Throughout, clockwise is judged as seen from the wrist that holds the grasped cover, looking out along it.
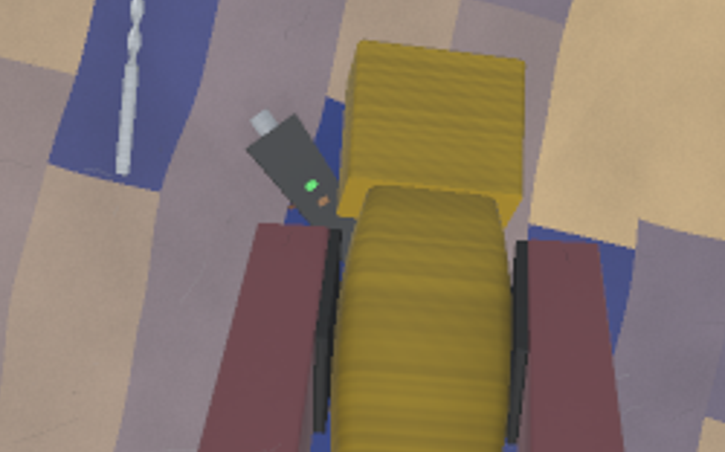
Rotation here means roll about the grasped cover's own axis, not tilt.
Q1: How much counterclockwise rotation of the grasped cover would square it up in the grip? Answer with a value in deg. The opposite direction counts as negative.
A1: +8
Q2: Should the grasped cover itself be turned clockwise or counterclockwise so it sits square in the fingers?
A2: counterclockwise
